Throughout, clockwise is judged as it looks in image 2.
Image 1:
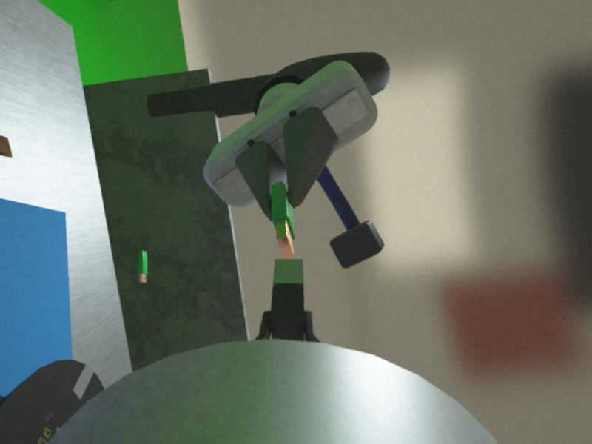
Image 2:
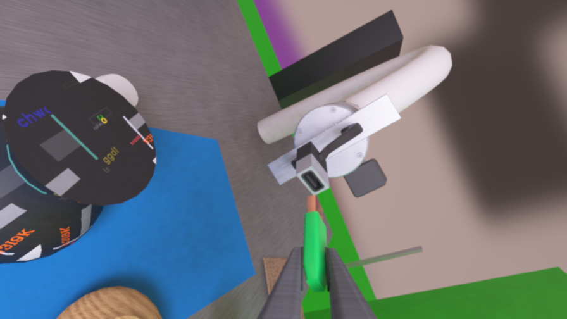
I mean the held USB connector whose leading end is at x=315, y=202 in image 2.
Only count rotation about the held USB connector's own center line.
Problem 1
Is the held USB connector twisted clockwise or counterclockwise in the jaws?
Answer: Counterclockwise
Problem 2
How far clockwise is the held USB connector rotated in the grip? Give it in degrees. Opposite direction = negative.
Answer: -21
